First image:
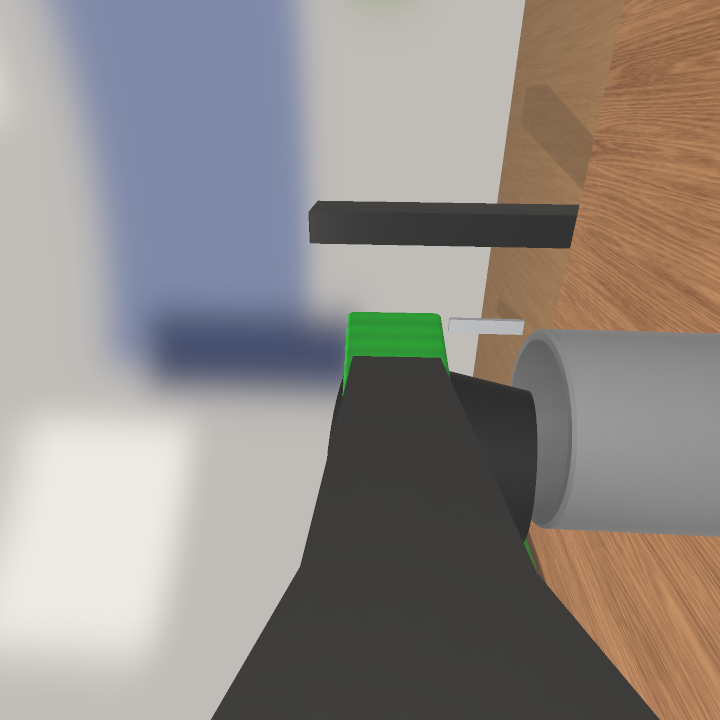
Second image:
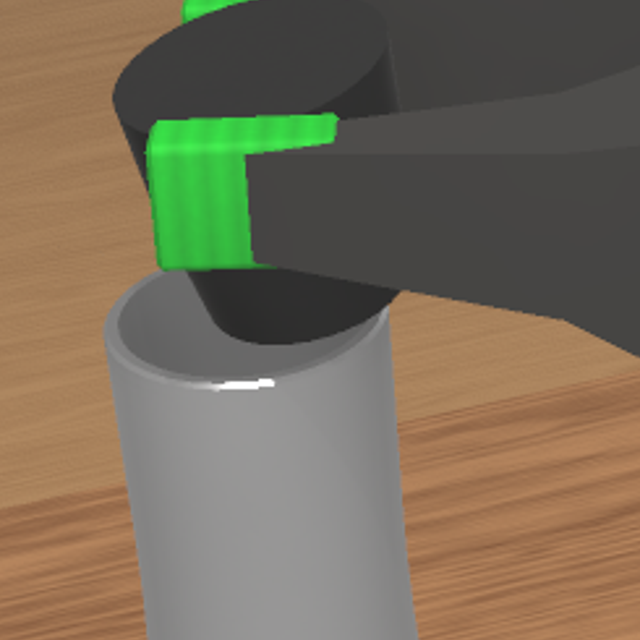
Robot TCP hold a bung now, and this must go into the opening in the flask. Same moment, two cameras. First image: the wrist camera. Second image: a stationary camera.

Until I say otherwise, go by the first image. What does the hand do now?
Swing the bung's tail end 4.2° down in the image and 8.2° towards the camera, pivoting on its leading end. Move the bung 5.1 mm up in the image and 3.4 mm away from the camera. Then slide it straight in.
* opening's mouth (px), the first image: [533, 425]
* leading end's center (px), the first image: [522, 464]
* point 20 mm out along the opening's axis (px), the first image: [383, 420]
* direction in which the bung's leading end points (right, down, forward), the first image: [0.98, 0.08, -0.20]
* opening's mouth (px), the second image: [244, 311]
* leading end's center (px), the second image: [309, 283]
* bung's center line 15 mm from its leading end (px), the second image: [269, 137]
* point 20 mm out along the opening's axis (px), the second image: [221, 105]
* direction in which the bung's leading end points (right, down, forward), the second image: [0.26, 0.74, 0.62]
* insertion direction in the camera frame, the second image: [0.11, 0.80, 0.59]
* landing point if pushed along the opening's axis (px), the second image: [311, 307]
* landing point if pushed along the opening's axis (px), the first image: [543, 465]
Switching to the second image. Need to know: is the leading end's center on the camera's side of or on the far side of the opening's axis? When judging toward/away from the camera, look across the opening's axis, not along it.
camera's side
